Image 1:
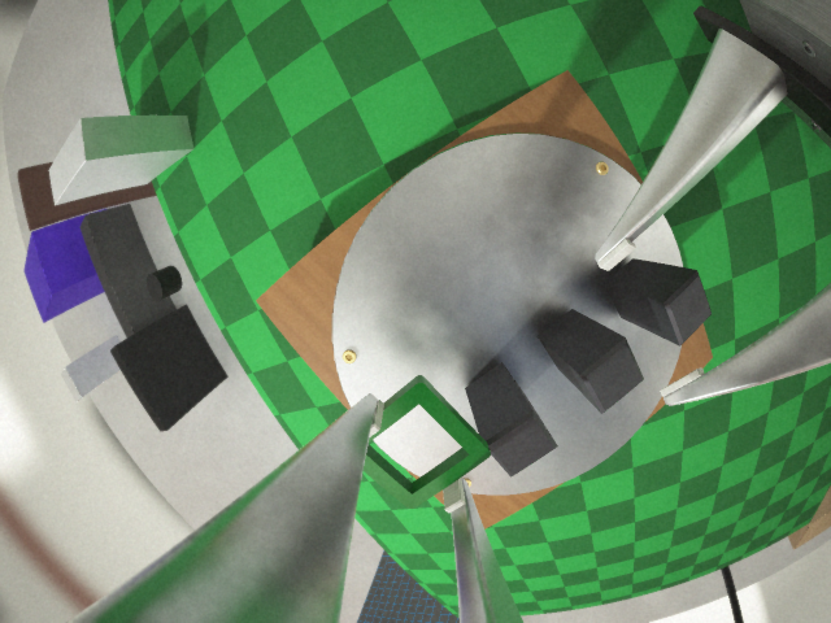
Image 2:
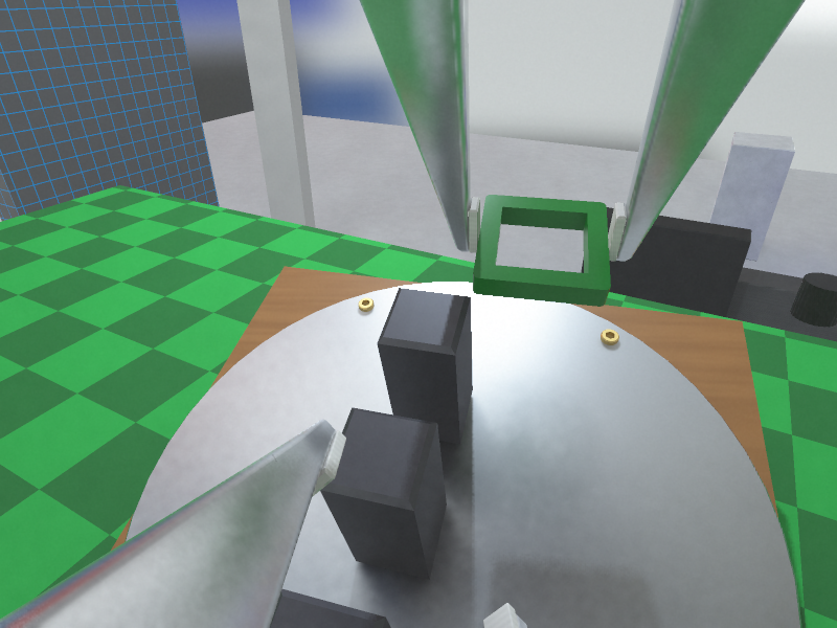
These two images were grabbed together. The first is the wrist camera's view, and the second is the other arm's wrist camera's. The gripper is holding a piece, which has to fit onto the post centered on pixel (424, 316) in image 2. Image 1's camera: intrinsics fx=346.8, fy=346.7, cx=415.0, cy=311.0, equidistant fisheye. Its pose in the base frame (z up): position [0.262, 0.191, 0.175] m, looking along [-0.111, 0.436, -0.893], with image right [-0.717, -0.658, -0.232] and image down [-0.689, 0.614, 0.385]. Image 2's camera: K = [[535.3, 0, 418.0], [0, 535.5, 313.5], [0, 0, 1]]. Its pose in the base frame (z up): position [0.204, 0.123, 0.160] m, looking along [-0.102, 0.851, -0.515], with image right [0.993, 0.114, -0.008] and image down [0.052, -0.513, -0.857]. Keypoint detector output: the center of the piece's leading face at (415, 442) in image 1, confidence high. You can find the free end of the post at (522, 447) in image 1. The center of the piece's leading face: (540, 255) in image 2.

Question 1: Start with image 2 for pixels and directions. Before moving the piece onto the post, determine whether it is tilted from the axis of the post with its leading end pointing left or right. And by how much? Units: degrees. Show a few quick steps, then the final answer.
Leading end at (540, 255)
10 mm back along its center line: (544, 228)
If it were straight, that would be at (543, 227)
The difference has a component of 1.3 px right
At about 3.84 px/mm, that's 1.3 / 3.84 = 0.3 mm
Its rear end leans asin(0.3 / 10) = 2° that way, so its leading end points left
Final answer: left, 2 degrees
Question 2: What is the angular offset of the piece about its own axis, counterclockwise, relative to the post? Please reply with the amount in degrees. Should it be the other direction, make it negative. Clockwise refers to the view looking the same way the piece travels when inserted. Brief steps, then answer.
Across its leading end, its midline runs from (478, 250) to (603, 260)
Matched to the post, that would run from (479, 247) to (603, 263)
So it's rolled about 4° counterclockwise
Final answer: 4
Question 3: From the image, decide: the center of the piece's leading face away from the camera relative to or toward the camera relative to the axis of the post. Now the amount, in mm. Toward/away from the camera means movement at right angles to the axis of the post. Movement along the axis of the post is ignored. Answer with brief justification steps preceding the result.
Image 2: leading end at (540, 255), post at (424, 316)
Image 1: leading end at (415, 442), post at (522, 447)
Let g be the gap along the axis, d the offset away from image 2's camera, and s the offset to the right in image 2
s ≈ 30.9 mm
In image 2 it looks 13.2 mm out along the axis: 0.67 g + 0.73 d - 0.12 s = 13.2
In image 1 it looks -30.0 mm across the axis (right is positive): -0.94 d - 0.33 s = -30.0
Solving: g = 2.3 mm, d = 21.1 mm
Final answer: away, 21.1 mm
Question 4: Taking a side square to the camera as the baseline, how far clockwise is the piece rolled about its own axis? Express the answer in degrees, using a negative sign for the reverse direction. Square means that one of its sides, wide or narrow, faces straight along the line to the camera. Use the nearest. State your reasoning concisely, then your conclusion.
Across its leading end, its midline runs from (478, 250) to (603, 260)
Square to the camera, that would run from (479, 247) to (603, 264)
So it's rolled about 4° counterclockwise
Final answer: -4
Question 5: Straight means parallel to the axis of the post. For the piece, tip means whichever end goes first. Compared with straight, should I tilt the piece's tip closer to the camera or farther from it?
Closer to the camera.
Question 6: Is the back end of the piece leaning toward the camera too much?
Yes
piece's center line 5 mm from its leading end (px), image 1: (415, 450)
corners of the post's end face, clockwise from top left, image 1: (487, 446), (532, 416), (554, 448), (513, 475)
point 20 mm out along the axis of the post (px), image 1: (539, 484)
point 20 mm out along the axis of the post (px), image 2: (418, 259)
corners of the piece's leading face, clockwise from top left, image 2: (485, 211), (601, 220), (605, 307), (471, 294)
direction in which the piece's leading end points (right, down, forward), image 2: [0.06, 0.64, 0.77]
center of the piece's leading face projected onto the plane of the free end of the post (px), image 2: (539, 261)
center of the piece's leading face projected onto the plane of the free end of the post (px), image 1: (415, 438)
